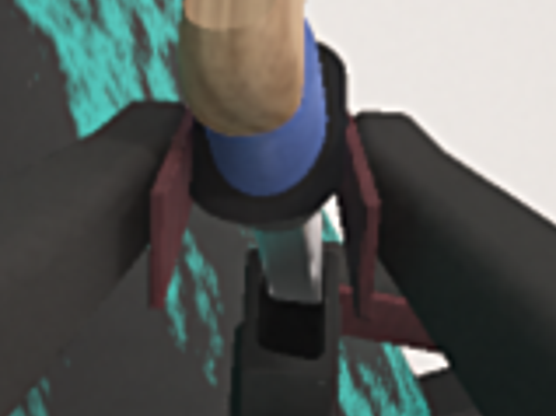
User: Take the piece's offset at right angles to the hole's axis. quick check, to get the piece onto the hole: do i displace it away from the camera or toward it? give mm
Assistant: toward the camera, 6.2 mm
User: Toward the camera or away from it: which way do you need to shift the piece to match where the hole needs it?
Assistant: Toward
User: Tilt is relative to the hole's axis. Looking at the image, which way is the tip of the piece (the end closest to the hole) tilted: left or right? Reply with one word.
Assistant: right
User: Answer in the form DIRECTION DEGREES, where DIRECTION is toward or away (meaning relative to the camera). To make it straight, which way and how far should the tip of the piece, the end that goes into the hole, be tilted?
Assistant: toward 2
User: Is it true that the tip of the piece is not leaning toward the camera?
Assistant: Yes
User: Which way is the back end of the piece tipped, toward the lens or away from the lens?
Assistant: Toward the lens
